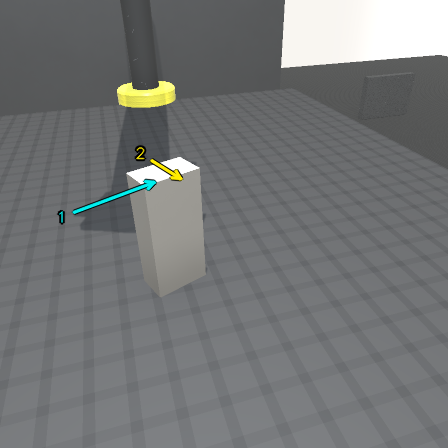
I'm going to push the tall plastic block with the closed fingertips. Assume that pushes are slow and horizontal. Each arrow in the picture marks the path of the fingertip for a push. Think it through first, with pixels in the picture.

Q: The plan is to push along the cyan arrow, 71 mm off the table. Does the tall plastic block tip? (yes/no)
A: Center of mass: [169, 228]
Path: [74, 212] to [154, 182]
The push is 71 mm up, and the edge of the base is 17 mm past the center of mass.
Tipping takes table friction over about 0.2, and most tables have more.
Answer: yes
